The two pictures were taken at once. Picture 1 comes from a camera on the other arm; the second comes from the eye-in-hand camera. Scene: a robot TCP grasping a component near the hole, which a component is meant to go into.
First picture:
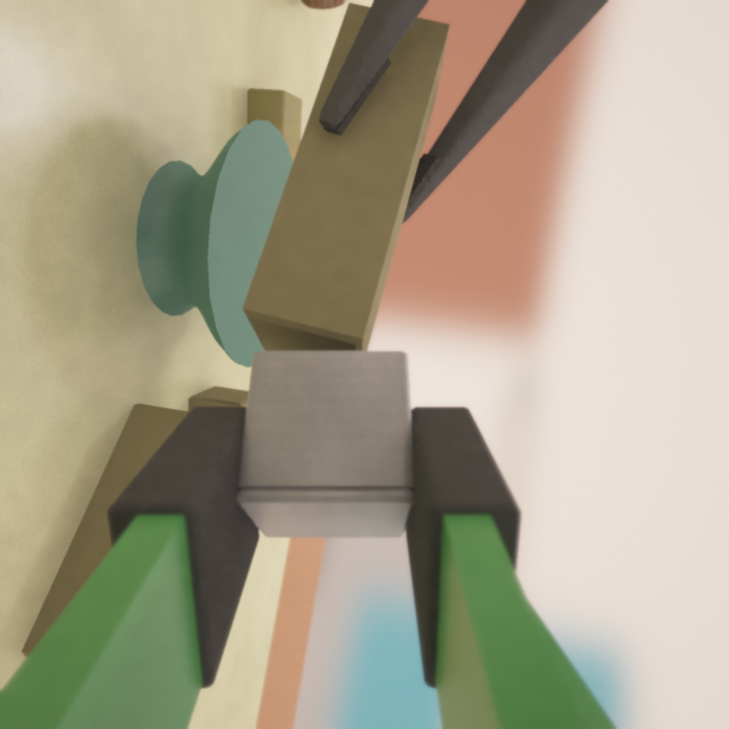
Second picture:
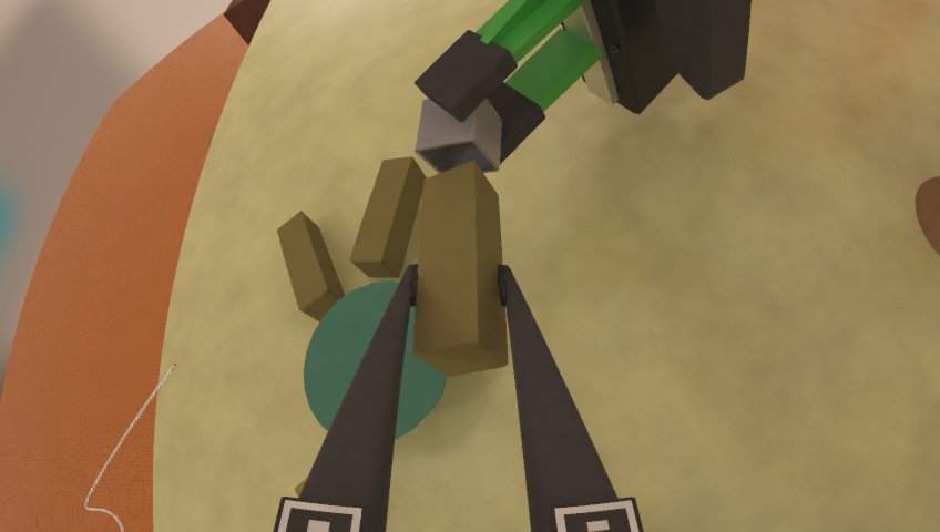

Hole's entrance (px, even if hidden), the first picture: (334, 386)
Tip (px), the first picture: (306, 347)
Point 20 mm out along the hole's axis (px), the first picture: (336, 296)
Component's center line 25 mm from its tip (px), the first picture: (341, 233)
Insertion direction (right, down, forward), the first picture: [0.00, 0.87, -0.48]
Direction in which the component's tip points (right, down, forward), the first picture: [-0.25, 0.93, -0.27]
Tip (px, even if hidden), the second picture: (462, 185)
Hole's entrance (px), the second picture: (458, 160)
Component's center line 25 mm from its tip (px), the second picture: (461, 236)
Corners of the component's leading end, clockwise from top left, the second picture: (427, 178), (473, 160), (495, 192), (452, 207)
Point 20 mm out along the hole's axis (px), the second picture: (453, 208)
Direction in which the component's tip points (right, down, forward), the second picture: [-0.01, -0.84, 0.55]
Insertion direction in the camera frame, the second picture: [0.08, -0.96, 0.25]
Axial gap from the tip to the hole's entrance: 8 mm
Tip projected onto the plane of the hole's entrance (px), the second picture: (463, 166)
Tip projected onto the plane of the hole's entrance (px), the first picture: (303, 386)

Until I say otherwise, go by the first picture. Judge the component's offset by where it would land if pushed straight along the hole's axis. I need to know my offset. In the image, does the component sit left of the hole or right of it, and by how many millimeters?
Left of it, 5 mm

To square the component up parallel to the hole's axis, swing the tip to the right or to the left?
Right

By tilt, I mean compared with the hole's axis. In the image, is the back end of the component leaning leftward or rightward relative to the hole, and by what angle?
Rightward, 13°

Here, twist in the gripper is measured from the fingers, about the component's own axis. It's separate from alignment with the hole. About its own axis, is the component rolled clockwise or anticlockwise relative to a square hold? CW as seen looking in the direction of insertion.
Anticlockwise

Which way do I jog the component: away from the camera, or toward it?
toward

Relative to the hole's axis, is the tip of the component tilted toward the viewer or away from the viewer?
Away

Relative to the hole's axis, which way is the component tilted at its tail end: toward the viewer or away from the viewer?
Toward

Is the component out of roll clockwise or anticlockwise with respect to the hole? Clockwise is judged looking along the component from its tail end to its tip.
Anticlockwise

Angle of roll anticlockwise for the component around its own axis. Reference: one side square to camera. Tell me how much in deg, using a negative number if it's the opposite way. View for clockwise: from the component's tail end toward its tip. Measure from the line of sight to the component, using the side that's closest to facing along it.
-10

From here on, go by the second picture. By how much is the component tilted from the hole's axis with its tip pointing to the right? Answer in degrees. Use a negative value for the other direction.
-4

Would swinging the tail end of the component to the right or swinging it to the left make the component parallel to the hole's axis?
Left

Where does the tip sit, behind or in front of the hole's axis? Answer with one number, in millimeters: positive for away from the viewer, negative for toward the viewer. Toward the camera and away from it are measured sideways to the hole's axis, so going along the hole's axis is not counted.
5

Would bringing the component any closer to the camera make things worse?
No
